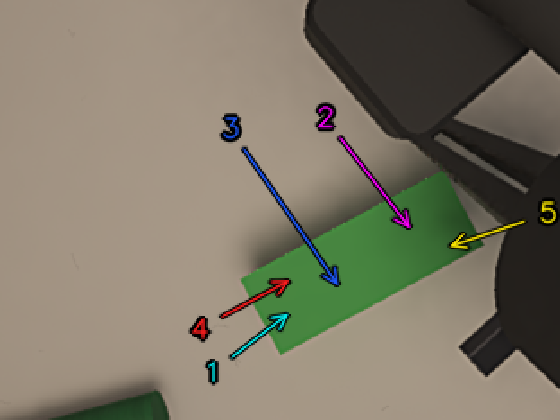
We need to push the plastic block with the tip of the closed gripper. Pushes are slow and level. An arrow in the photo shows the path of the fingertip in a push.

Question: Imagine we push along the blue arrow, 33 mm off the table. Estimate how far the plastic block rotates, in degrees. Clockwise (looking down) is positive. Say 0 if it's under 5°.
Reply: -29
